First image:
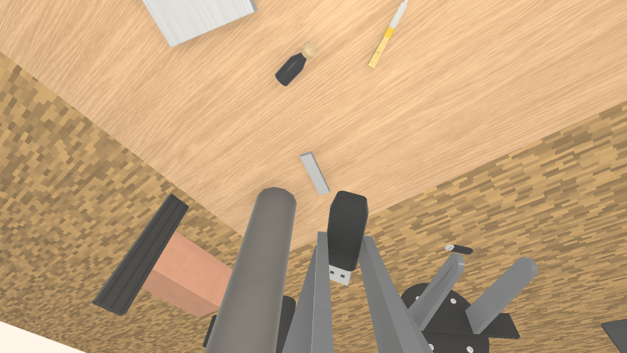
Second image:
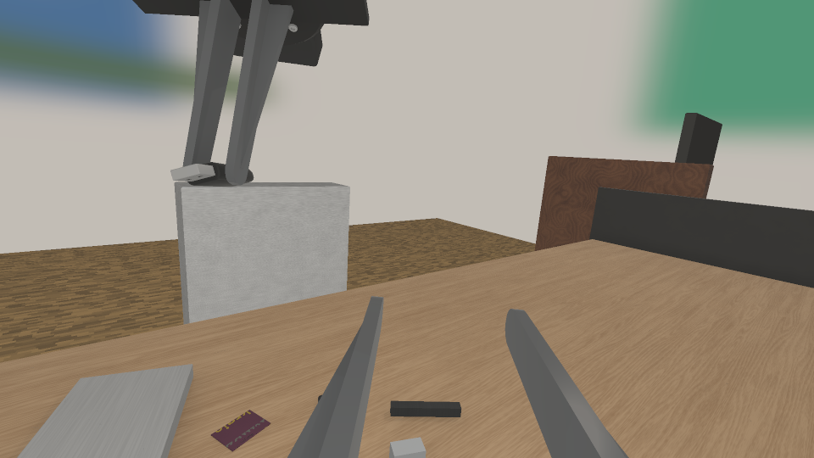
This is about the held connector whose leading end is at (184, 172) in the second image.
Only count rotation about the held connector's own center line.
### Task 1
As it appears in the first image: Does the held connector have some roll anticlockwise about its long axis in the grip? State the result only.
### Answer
no
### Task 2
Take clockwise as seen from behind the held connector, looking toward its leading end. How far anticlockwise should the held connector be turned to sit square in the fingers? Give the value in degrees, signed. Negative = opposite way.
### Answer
18
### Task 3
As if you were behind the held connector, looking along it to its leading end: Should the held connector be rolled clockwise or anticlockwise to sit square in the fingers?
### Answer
anticlockwise
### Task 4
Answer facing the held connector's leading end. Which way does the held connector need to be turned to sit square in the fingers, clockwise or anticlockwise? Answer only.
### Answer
clockwise
